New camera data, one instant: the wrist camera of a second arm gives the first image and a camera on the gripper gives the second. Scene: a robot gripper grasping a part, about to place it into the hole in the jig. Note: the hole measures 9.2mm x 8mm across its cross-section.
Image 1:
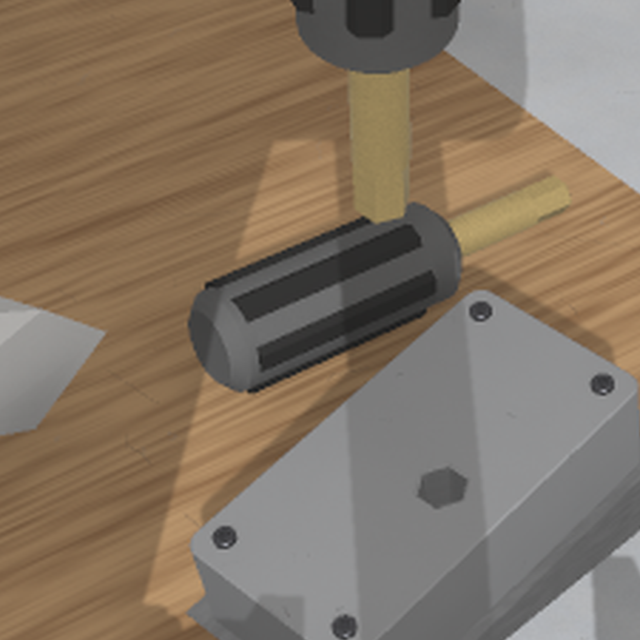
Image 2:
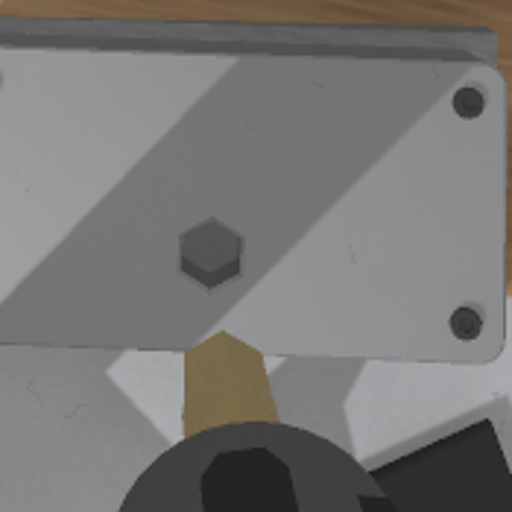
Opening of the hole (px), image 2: (211, 255)
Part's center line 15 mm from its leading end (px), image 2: (233, 441)
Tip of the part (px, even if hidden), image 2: (222, 372)
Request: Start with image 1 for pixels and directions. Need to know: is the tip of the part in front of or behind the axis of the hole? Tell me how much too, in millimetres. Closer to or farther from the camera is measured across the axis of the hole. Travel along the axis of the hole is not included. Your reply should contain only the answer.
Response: 2.1 mm behind
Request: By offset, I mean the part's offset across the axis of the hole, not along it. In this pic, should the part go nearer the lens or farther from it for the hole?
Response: Nearer
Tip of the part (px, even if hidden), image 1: (382, 204)
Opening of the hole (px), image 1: (442, 485)
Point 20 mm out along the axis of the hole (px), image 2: (214, 290)
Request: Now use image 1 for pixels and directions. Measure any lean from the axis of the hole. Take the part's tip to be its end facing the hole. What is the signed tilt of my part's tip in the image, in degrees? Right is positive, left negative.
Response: -6°
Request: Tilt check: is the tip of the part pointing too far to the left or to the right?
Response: left
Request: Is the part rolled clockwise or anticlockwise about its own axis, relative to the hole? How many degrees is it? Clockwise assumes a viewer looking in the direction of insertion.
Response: 2° anticlockwise
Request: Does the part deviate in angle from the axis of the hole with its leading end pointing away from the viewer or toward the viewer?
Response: Away
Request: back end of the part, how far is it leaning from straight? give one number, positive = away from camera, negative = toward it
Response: -3°
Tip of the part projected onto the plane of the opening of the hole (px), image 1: (429, 477)
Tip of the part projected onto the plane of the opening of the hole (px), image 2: (210, 233)
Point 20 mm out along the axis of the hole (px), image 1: (430, 411)
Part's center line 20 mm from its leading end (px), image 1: (379, 106)
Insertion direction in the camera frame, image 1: [0.13, 0.65, 0.75]
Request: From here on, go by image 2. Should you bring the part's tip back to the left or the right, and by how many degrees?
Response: The right, 2°
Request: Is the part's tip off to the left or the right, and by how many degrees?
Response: The left, 2°
